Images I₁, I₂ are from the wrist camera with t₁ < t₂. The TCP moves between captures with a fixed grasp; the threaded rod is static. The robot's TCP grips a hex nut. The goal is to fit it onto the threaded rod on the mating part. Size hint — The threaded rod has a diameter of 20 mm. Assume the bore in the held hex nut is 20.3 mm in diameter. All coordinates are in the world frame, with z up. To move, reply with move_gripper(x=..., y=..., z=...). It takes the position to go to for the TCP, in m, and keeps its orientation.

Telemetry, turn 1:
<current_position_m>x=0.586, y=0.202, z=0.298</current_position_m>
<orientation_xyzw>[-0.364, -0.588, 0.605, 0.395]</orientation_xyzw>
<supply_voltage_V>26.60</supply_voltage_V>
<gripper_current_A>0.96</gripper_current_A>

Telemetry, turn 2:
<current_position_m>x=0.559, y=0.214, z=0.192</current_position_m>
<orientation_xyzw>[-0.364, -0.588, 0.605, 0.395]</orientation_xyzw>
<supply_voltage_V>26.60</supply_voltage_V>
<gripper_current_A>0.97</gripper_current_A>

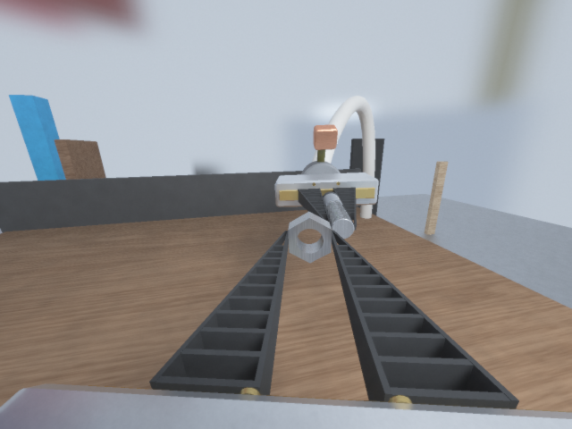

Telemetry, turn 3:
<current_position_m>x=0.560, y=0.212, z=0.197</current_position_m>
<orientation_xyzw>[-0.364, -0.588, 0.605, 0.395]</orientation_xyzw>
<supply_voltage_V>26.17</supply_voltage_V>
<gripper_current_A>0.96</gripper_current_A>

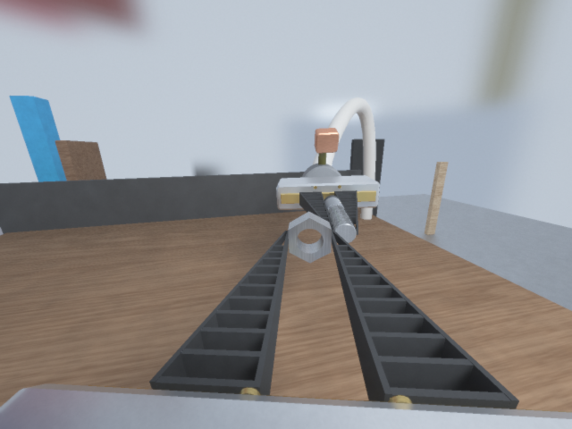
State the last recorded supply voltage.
26.17 V
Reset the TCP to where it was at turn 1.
move_gripper(x=0.586, y=0.202, z=0.298)
